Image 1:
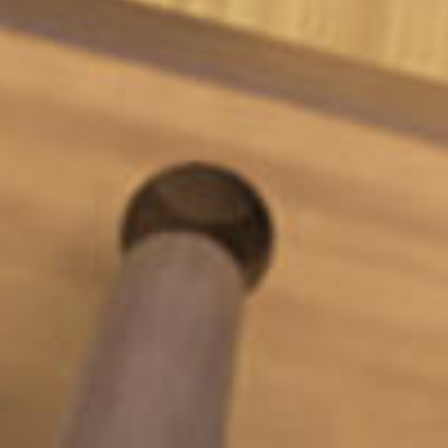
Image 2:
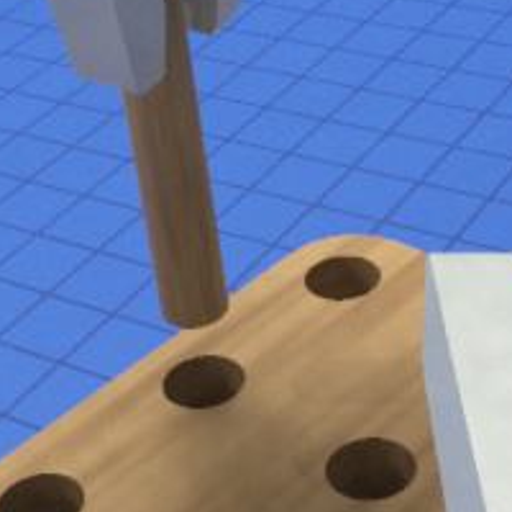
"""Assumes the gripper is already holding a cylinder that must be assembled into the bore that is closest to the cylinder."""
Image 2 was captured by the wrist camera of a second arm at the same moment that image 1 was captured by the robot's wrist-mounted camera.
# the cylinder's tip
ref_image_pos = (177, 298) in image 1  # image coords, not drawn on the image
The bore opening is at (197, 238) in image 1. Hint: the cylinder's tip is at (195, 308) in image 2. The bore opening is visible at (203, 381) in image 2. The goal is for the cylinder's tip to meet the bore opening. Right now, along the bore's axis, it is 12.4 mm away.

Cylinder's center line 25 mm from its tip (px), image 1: (143, 426)
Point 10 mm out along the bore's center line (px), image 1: (189, 275)
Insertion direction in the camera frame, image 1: [0.01, -0.25, 0.97]
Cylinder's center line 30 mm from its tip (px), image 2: (160, 99)
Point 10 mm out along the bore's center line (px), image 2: (194, 318)
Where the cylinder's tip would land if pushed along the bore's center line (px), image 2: (207, 385)
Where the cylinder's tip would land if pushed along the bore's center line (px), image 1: (188, 250)
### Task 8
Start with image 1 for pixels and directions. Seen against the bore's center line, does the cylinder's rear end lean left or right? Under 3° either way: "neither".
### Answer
neither
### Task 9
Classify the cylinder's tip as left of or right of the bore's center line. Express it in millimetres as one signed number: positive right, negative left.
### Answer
-0.7
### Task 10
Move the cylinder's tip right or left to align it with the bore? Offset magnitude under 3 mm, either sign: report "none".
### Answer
none
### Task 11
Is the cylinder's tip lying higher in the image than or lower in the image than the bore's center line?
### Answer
Lower
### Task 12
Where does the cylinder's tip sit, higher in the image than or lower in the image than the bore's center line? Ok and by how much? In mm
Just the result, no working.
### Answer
Lower, 0.9 mm
